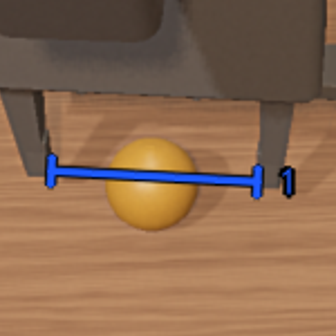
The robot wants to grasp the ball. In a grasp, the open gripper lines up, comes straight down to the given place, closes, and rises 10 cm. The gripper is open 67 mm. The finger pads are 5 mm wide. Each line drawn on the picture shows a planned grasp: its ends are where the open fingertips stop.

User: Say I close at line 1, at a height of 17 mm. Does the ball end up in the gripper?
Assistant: Yes
